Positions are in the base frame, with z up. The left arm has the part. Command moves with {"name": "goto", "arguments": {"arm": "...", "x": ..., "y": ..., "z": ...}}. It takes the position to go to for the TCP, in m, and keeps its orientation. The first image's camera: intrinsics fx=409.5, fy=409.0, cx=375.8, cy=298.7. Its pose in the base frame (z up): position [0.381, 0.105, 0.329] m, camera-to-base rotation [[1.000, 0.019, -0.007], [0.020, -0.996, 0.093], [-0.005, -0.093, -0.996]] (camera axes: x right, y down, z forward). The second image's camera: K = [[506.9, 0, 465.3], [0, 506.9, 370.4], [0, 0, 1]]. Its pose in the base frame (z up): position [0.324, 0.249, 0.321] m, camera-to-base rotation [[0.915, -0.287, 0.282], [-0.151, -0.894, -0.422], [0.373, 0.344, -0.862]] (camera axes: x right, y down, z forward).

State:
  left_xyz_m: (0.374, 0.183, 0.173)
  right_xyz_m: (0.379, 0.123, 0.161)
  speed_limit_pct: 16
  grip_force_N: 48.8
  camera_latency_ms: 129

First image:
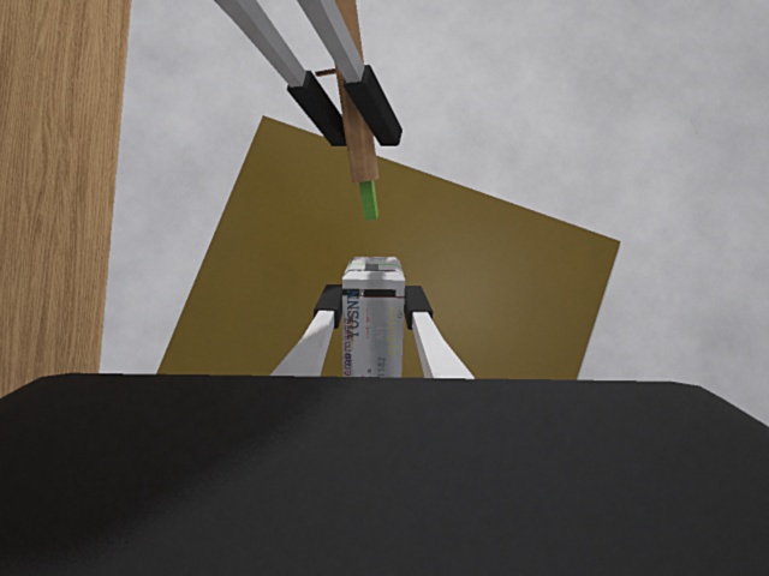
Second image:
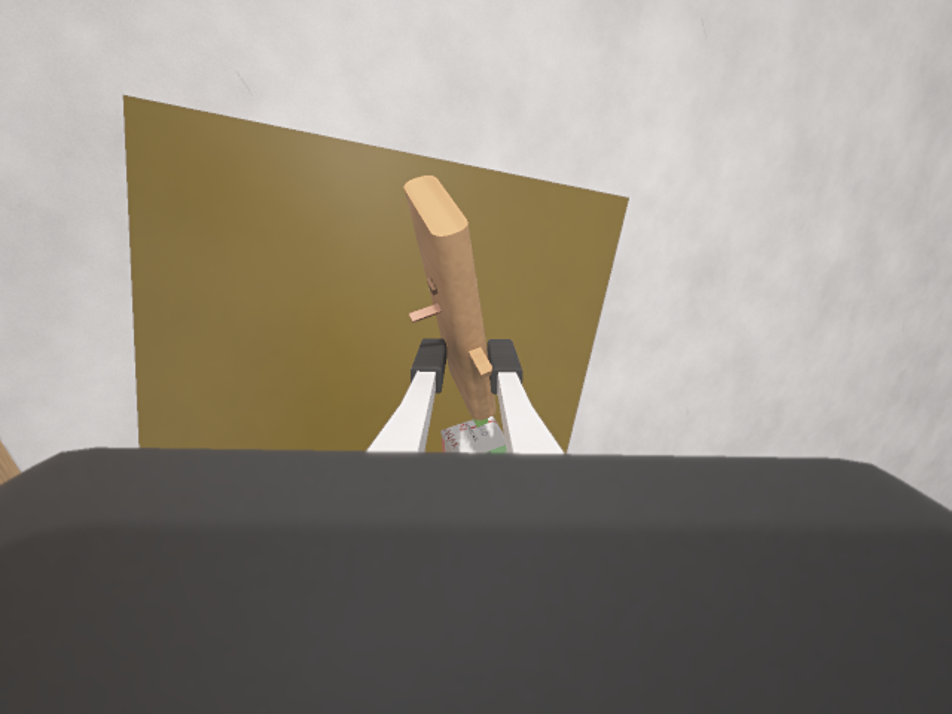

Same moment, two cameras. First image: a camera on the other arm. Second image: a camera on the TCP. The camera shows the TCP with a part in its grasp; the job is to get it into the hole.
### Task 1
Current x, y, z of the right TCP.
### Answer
(0.379, 0.123, 0.161)
